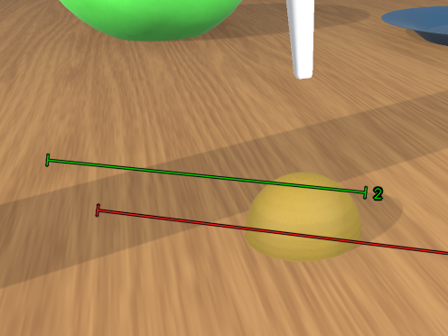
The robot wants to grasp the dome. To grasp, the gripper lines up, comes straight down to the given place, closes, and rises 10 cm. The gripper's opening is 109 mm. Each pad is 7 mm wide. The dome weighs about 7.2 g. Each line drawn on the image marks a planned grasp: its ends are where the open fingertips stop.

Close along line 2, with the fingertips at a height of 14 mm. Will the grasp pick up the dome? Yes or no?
No
